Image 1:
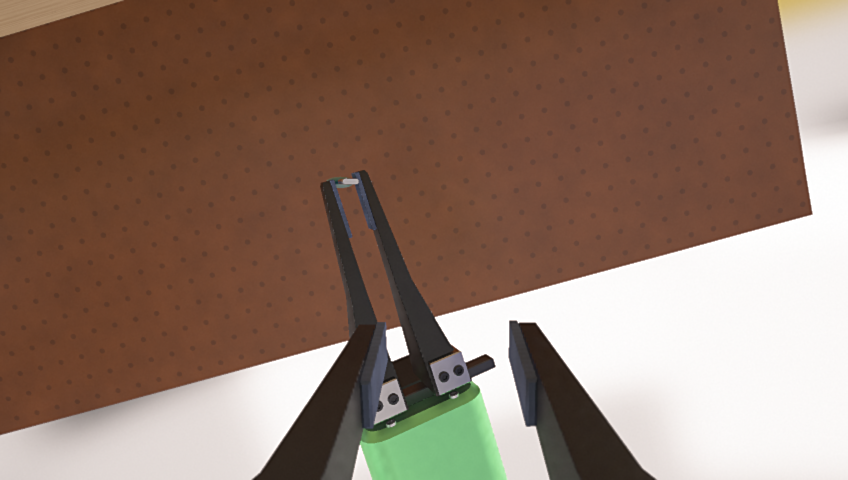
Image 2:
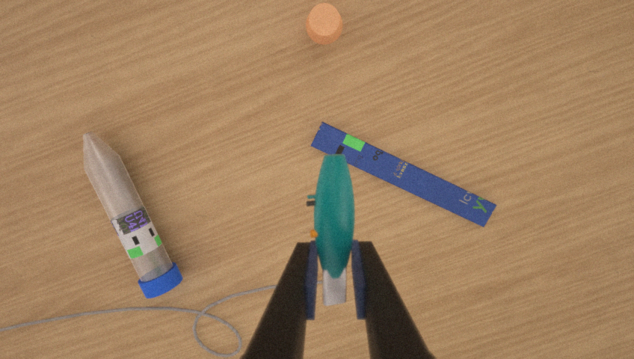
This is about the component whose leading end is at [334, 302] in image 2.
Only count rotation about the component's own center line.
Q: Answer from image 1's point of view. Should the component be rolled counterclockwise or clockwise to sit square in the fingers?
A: counterclockwise

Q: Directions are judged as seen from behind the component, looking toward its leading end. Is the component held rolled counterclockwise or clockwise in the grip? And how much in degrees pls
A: counterclockwise, 18°

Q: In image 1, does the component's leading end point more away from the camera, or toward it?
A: toward
